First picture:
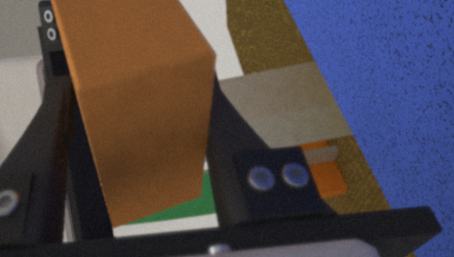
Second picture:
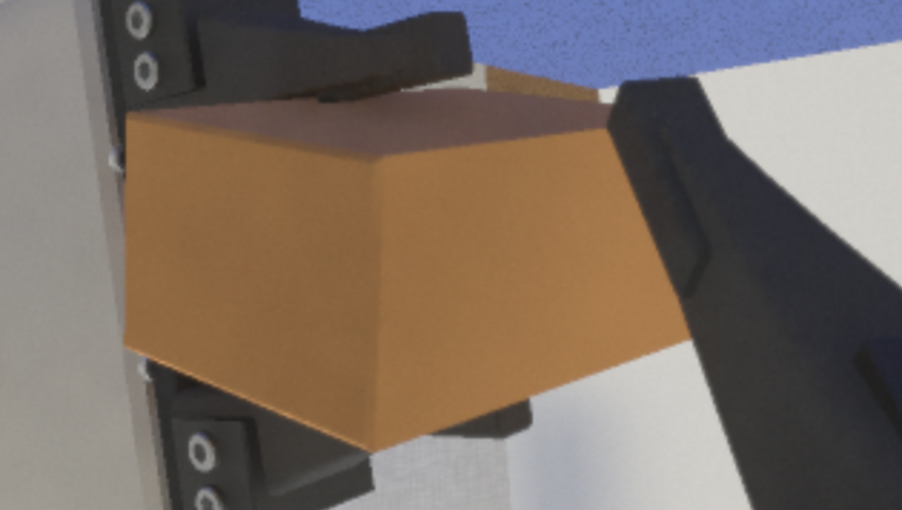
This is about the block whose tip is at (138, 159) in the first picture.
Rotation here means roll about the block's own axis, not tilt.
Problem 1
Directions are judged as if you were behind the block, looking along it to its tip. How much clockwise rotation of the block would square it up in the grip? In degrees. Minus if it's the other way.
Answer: 14.8

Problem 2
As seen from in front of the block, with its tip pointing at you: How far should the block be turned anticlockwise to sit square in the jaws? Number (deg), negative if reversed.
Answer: 14.8

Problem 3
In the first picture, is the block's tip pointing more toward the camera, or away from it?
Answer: away

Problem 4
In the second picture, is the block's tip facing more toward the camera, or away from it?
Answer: toward

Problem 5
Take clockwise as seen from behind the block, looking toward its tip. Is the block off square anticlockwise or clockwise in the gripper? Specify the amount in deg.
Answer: anticlockwise, 14.8°
